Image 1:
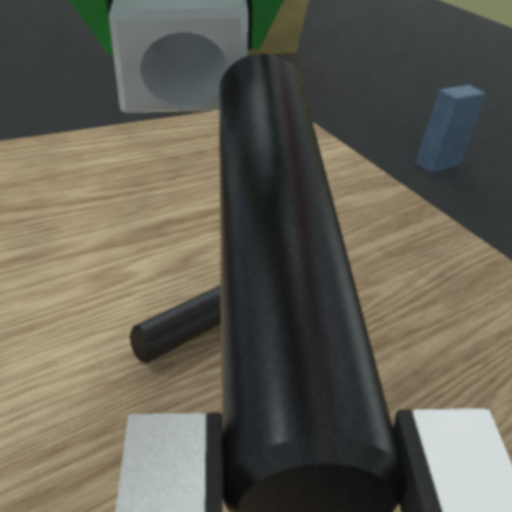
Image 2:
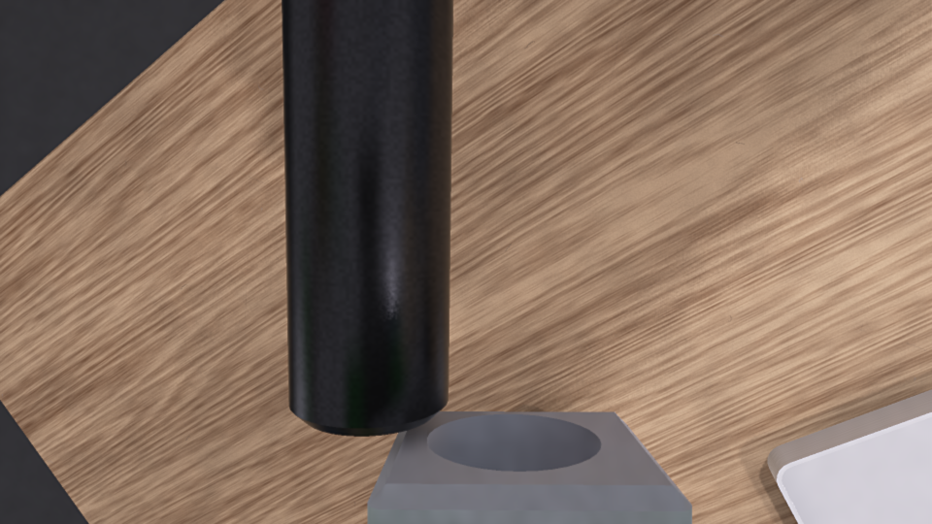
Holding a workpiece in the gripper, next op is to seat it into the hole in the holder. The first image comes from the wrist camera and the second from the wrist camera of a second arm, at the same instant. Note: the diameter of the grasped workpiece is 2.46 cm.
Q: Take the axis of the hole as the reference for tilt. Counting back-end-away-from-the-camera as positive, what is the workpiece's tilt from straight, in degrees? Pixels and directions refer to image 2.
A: -5 degrees

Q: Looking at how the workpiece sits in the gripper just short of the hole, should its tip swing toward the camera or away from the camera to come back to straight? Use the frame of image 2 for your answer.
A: Its tip should swing 5° toward the camera.

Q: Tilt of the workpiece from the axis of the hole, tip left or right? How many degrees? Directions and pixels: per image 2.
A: Left, 1 deg

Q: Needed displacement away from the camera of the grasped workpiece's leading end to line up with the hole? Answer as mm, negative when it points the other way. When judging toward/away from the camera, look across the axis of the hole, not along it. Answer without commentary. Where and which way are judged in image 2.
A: -6

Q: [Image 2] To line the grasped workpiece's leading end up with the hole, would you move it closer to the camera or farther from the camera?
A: Closer
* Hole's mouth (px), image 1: (184, 70)
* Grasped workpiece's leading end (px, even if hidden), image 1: (260, 87)
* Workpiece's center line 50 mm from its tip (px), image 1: (275, 202)
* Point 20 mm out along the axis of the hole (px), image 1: (182, 111)
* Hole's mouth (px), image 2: (513, 438)
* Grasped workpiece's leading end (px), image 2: (370, 410)
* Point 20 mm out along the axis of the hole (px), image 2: (513, 305)
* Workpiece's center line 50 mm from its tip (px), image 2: (369, 85)
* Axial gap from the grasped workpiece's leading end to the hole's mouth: 3 mm
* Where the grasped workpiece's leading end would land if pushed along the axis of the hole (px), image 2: (370, 428)
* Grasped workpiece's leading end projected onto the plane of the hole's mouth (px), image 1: (259, 82)

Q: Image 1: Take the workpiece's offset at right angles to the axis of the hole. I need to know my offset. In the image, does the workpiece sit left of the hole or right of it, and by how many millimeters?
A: Right of it, 22 mm
